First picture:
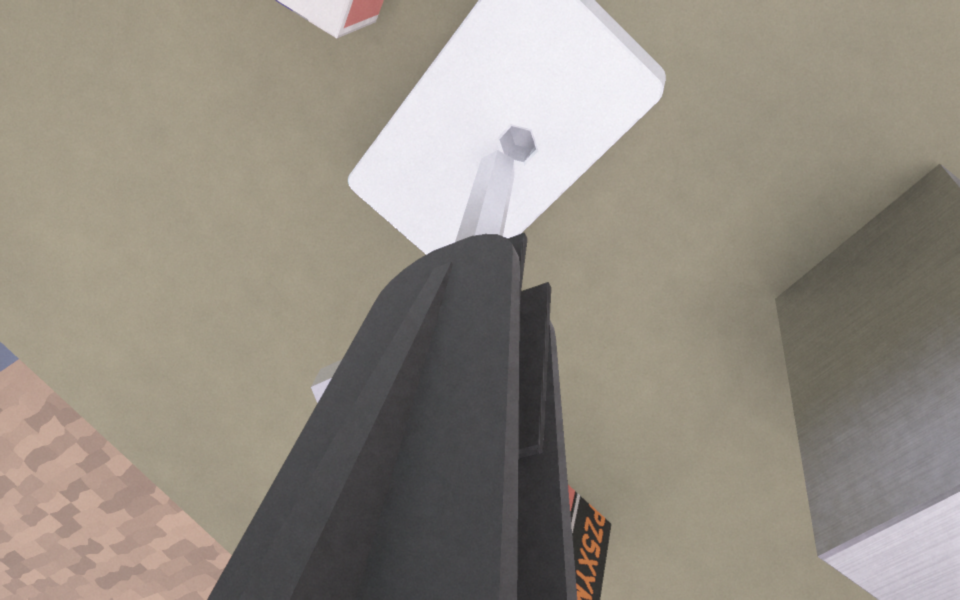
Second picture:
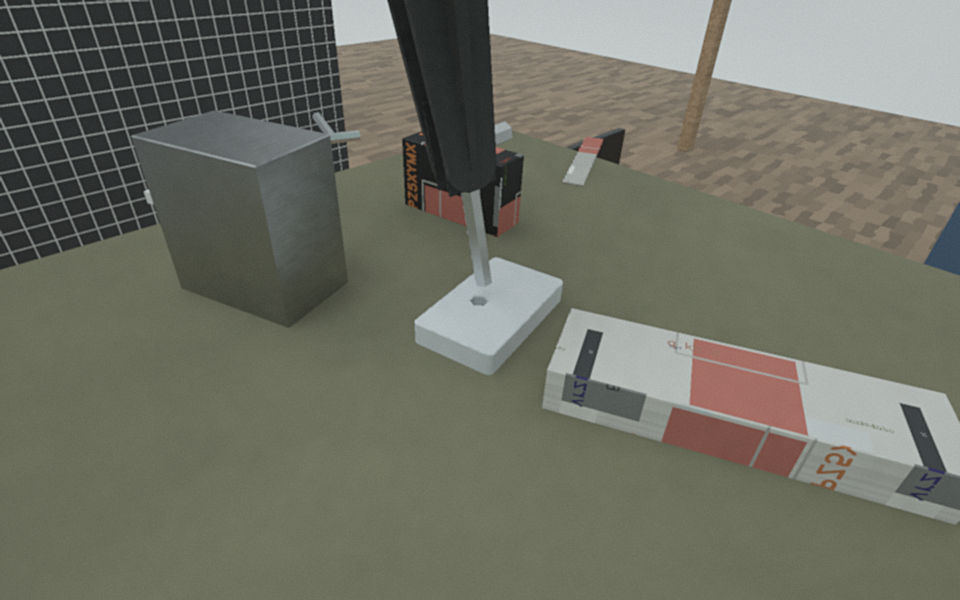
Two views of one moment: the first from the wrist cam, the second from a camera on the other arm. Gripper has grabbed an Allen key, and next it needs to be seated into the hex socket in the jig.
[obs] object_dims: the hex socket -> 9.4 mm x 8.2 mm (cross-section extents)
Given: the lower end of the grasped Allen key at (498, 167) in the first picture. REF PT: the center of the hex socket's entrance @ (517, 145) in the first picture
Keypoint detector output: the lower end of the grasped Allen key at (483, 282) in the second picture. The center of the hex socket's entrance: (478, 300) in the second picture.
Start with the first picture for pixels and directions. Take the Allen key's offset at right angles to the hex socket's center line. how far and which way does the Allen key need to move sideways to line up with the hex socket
2.5 mm right

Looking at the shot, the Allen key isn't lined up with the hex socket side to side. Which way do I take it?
Right

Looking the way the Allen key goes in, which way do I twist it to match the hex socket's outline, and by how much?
Counterclockwise, 20°

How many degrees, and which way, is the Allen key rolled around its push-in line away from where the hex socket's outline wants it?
20° clockwise.

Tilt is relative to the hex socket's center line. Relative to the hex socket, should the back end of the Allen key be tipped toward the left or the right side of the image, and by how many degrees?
Toward the left side, 9 degrees

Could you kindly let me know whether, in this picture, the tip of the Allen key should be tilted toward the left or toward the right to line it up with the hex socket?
The tip should be tilted toward the right.

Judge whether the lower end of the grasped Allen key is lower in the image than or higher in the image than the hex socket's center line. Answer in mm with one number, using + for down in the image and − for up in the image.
+2.8

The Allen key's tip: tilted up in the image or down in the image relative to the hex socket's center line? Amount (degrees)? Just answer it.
Up, 1 deg

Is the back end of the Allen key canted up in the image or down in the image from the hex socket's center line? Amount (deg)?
Down, 1 deg
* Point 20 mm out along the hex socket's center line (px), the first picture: (495, 174)
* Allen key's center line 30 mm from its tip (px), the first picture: (483, 224)
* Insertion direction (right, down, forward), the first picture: [0.28, -0.51, 0.81]
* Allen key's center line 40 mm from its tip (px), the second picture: (472, 210)
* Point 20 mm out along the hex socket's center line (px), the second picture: (480, 265)
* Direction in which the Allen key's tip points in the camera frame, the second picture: [0.13, 0.81, 0.57]
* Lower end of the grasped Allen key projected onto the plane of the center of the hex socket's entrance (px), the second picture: (483, 296)
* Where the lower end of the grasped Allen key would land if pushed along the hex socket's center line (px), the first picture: (506, 155)

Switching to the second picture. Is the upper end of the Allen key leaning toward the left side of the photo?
Yes

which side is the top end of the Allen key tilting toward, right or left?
left
